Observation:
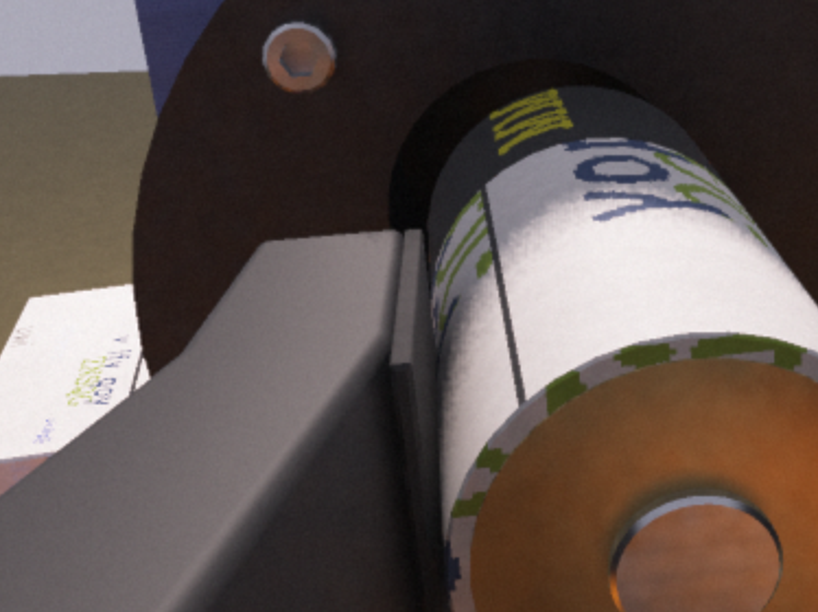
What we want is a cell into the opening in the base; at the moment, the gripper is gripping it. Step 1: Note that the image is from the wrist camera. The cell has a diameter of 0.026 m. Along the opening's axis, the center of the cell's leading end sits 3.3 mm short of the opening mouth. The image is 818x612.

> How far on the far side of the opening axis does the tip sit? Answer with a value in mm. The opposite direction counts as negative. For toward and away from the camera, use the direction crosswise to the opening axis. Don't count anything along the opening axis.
1.3
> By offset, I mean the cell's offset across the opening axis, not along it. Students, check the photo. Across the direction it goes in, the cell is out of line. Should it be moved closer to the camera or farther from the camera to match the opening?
Closer
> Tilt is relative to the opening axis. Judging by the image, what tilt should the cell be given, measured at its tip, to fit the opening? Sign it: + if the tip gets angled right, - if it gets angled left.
2°
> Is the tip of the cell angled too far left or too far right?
Too far left
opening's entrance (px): (539, 208)
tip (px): (573, 227)
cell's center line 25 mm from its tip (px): (617, 350)
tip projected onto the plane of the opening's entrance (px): (570, 215)
